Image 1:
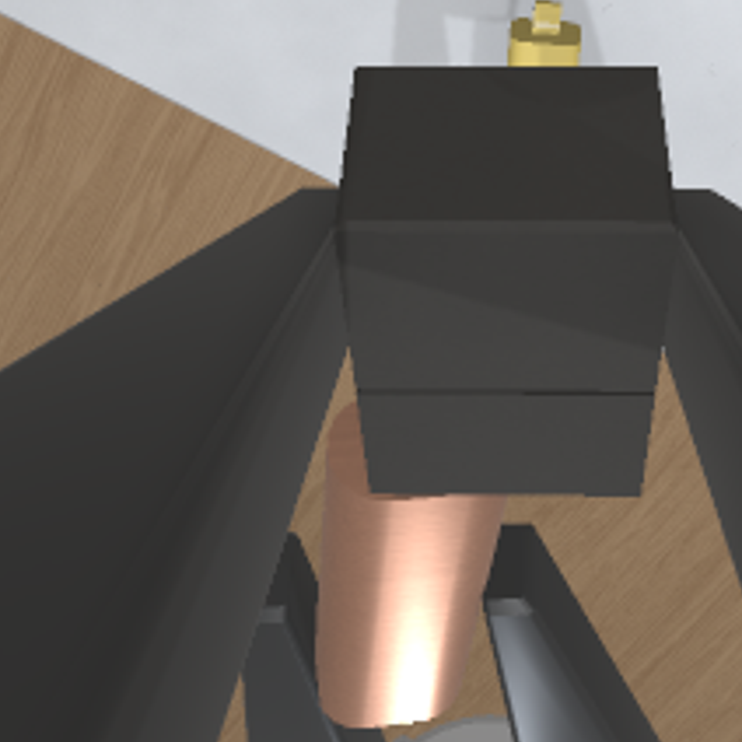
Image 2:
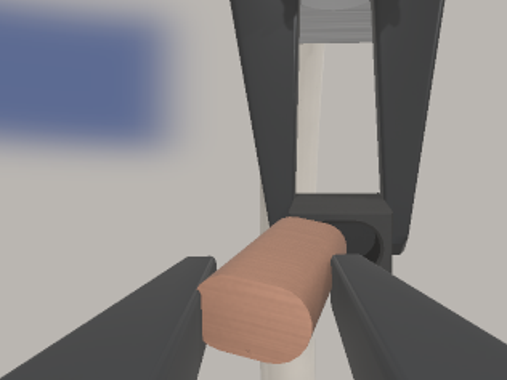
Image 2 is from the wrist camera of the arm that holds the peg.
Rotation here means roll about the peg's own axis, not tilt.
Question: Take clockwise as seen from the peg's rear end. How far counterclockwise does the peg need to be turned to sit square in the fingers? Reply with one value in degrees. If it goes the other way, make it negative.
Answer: 11
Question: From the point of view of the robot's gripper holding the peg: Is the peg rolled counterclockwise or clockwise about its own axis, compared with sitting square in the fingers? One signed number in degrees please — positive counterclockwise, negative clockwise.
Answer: -11
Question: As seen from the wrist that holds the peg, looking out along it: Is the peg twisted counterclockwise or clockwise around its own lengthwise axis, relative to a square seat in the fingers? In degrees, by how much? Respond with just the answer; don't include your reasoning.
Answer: Clockwise, 11°
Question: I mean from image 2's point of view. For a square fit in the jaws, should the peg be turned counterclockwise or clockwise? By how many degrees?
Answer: Counterclockwise, 11°
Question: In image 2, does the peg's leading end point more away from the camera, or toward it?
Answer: Away
